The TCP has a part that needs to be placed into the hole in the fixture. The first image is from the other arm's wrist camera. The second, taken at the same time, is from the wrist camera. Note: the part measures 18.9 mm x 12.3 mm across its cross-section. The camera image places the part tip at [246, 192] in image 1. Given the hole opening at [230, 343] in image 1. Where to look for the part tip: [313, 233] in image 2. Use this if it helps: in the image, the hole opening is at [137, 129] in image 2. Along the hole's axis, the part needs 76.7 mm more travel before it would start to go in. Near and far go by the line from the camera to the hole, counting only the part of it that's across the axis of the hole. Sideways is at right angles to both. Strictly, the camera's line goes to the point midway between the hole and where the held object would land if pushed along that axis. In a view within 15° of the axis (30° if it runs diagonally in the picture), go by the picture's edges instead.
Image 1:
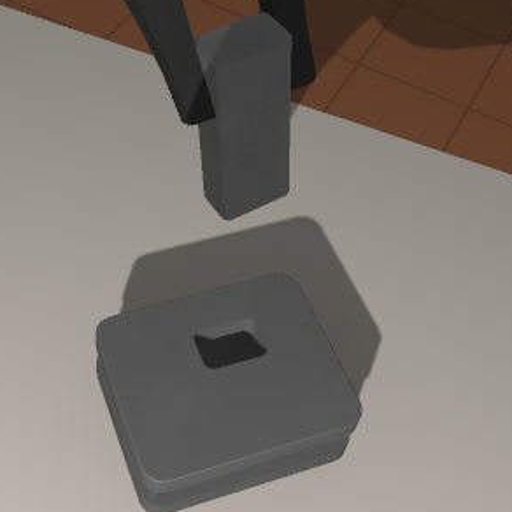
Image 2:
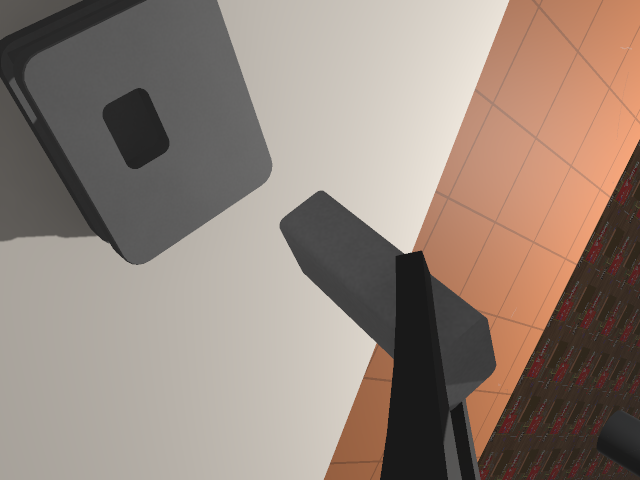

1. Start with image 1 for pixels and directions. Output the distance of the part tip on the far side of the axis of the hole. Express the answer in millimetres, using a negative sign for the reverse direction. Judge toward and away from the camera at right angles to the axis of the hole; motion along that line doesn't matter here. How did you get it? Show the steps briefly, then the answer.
Image 1: tip at [246, 192], hole at [230, 343]
Image 2: tip at [313, 233], hole at [137, 129]
Let g be the gap along the axis, d the offset away from image 1's camera, and s the offset to the right in image 1
s ≈ -3.2 mm
In image 1 it looks 37.3 mm out along the axis: 0.53 g + 0.85 d + 0.01 s = 37.3
In image 2 it looks 41.6 mm out along the axis: 0.48 g - 0.78 d - 0.4 s = 41.6
Solving: g = 77.2 mm, d = -4.2 mm
=> -4.2
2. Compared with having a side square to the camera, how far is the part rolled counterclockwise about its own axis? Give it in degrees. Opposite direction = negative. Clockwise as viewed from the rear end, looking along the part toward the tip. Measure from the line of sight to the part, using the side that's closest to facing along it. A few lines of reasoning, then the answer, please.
Across its tip, its midline runs from [213, 207] to [278, 178]
Square to the camera, that would run from [208, 194] to [284, 191]
So it's rolled about 29° counterclockwise
=> 29
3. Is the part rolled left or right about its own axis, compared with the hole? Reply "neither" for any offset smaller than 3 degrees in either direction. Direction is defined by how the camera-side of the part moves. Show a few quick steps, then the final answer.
Across its tip, its midline runs from [213, 207] to [278, 178]
Matched to the hole, that would run from [210, 203] to [281, 181]
So it's rolled about 9° right
=> Right
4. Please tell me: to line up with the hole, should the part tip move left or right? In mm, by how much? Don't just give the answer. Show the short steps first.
Tip at [246, 192], hole at [230, 343]
Gap along the axis ≈ 76.7 mm
Pushed straight in, it lands at [218, 352]
Its miss has a component of 10.2 px left
Scale that way ≈ 3.14 px/mm
Offset = 10.2 / 3.14 = 3.2 mm
=> Right, 3.2 mm
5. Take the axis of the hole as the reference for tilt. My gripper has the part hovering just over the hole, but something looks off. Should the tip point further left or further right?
Further left.
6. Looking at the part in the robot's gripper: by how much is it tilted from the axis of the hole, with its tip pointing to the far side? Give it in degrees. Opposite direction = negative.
-2
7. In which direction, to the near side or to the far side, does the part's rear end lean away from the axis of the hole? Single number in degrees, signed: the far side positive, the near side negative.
2
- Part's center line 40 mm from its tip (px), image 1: [241, 60]
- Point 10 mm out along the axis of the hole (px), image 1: [233, 326]
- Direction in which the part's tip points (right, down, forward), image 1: [0.10, 0.65, 0.76]
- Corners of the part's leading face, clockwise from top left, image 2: [276, 222], [323, 186], [347, 243], [305, 277]
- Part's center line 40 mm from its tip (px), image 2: [444, 347]
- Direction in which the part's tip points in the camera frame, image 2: [-0.57, -0.50, 0.65]
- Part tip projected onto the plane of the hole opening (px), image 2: [150, 140]
